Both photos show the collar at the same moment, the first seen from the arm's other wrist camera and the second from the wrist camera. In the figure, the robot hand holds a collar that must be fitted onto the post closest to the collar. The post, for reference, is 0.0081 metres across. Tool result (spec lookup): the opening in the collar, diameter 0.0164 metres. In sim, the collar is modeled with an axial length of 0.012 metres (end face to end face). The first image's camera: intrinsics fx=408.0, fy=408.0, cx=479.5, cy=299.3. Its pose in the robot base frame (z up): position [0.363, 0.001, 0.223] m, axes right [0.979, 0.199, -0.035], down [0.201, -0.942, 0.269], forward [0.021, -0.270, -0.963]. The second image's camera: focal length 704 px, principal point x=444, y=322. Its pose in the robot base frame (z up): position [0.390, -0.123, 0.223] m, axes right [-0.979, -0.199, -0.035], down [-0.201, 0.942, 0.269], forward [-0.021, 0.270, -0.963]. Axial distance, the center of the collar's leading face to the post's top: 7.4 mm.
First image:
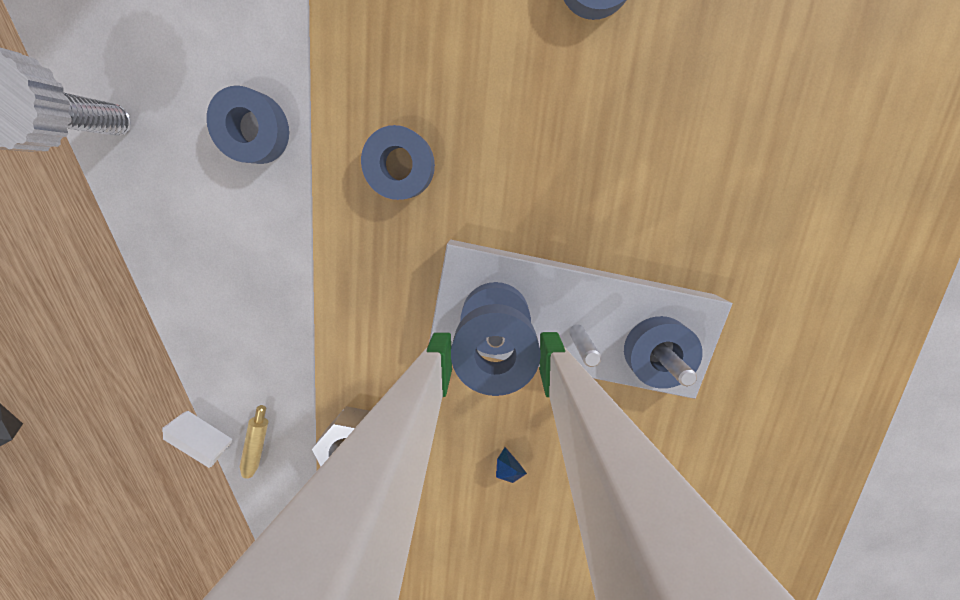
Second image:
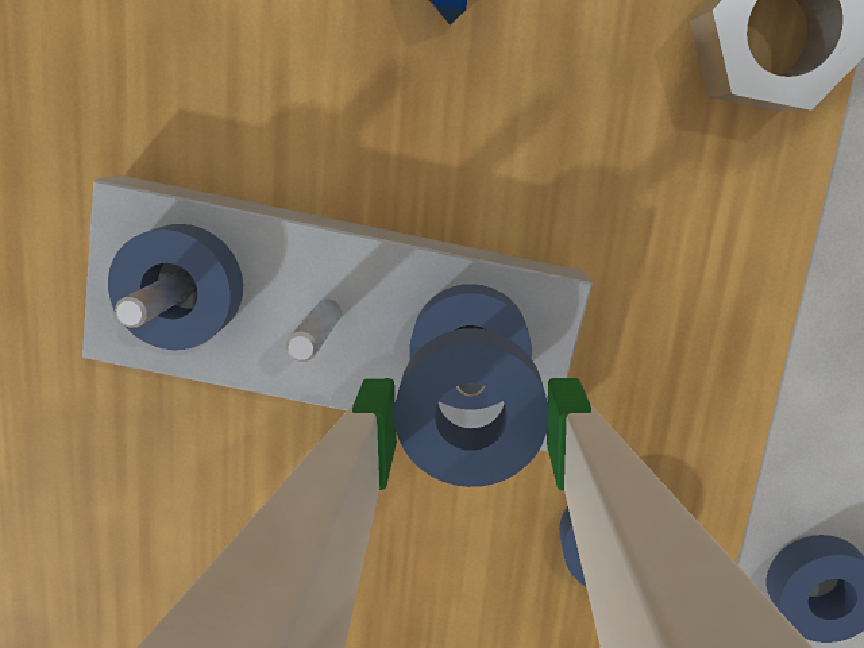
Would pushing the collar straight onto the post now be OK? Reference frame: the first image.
Yes. It's lined up and straight, so push it straight on.
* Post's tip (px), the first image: x=495, y=339
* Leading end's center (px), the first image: x=495, y=343
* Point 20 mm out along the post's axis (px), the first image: x=495, y=358
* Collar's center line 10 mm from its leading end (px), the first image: x=495, y=353
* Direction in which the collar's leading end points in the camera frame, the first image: [0.03, -0.27, 0.96]
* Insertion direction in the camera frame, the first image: [0.03, -0.27, 0.96]
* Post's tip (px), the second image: x=470, y=382
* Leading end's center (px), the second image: x=471, y=397
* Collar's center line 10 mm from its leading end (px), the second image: x=471, y=413
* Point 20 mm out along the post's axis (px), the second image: x=470, y=413
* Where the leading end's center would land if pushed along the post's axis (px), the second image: x=471, y=386
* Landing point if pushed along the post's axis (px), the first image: x=495, y=337
